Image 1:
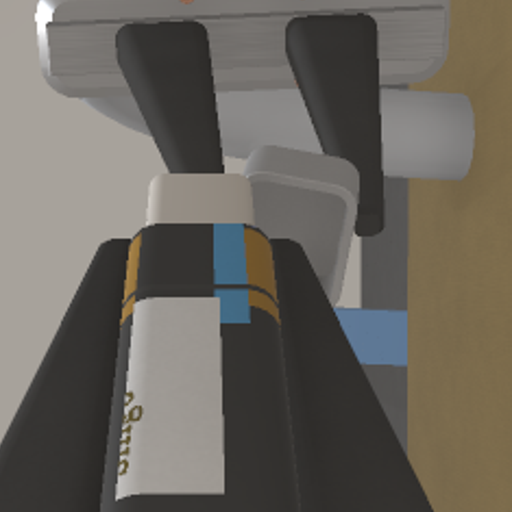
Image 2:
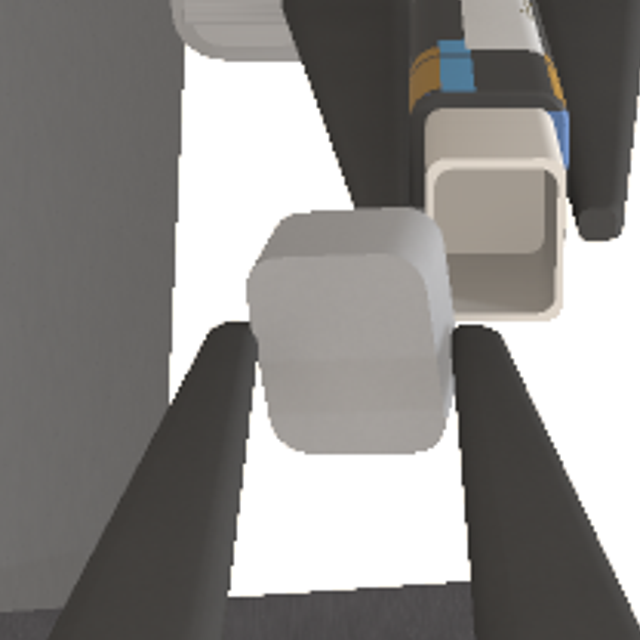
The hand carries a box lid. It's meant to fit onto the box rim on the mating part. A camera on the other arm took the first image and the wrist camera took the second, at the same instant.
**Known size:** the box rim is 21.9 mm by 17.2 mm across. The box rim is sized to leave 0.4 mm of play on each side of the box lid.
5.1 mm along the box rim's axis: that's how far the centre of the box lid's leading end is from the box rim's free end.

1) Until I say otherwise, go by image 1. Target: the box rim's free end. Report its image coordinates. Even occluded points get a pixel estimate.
[200, 229]
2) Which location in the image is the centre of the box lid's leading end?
[289, 243]
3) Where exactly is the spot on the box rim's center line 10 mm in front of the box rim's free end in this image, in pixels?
[200, 200]
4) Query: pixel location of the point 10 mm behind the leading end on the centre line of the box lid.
[294, 218]
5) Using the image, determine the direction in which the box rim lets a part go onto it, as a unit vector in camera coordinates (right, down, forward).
[0.00, 0.39, -0.92]
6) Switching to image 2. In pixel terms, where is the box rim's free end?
[495, 242]
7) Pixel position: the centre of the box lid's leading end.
[367, 305]
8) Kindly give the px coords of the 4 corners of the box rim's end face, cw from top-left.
[425, 158], [567, 158], [563, 322], [426, 322]
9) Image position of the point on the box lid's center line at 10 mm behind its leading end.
[349, 347]
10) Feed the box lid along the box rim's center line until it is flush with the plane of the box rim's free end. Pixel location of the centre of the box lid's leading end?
[368, 286]
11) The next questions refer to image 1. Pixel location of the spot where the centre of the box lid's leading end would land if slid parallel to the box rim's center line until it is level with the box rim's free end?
[291, 259]
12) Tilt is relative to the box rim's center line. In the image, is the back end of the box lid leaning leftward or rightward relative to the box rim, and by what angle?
Rightward, 9.6°
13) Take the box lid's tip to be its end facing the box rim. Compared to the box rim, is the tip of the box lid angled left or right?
Left.
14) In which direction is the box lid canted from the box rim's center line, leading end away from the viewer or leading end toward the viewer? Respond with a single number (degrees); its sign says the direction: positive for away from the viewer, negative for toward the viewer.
-4.6
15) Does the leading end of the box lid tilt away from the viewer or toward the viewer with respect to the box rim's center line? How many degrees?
Toward, 4.6 degrees
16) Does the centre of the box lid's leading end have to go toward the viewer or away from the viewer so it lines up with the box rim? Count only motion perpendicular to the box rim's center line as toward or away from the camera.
Toward
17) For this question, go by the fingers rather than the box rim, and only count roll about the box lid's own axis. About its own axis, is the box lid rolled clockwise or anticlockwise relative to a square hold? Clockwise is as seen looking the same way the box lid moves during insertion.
Anticlockwise
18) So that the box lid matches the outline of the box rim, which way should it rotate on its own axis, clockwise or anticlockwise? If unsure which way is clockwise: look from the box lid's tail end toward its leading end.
Clockwise
